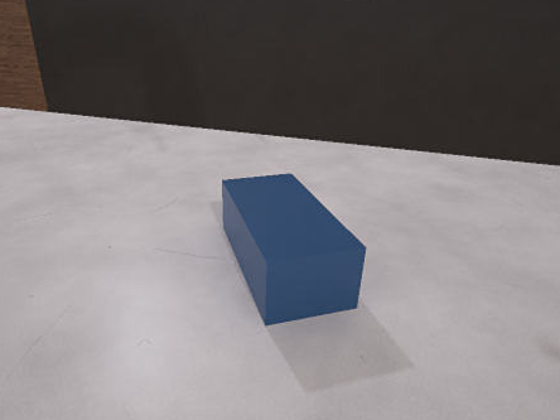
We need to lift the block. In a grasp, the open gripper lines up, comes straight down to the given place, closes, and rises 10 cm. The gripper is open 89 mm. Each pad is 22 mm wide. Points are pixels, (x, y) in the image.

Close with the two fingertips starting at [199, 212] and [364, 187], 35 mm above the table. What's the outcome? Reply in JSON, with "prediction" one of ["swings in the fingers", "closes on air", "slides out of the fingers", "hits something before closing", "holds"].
{"prediction": "closes on air"}
